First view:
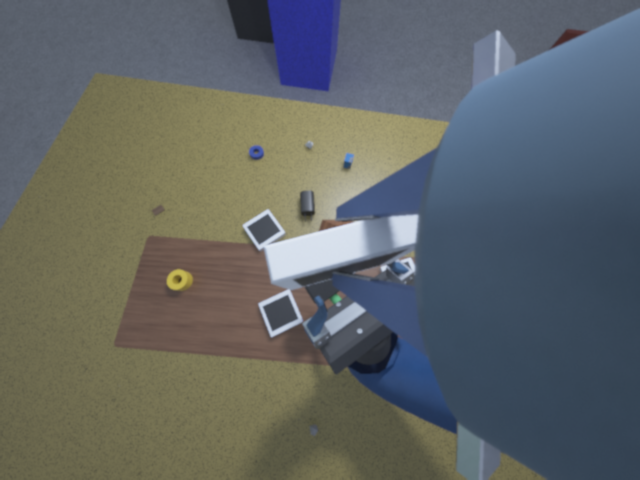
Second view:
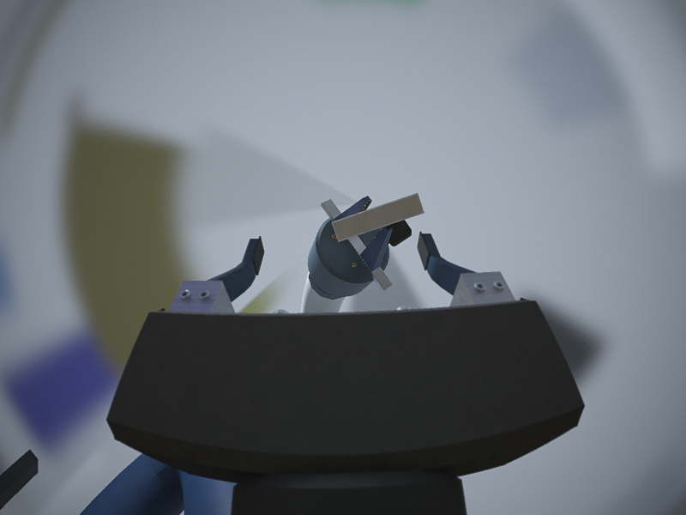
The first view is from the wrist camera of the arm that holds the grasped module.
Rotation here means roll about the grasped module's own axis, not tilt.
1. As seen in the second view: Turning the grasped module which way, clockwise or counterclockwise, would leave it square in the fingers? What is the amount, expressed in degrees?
counterclockwise, 18 degrees
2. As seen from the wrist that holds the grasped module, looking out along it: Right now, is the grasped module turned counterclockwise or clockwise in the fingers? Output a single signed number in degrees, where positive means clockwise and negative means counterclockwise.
-18
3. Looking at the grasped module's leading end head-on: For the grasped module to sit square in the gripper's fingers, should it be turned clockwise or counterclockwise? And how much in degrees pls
counterclockwise, 18 degrees
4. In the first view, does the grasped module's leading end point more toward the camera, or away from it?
away
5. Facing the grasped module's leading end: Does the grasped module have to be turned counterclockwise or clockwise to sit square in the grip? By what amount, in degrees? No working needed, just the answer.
counterclockwise, 18 degrees
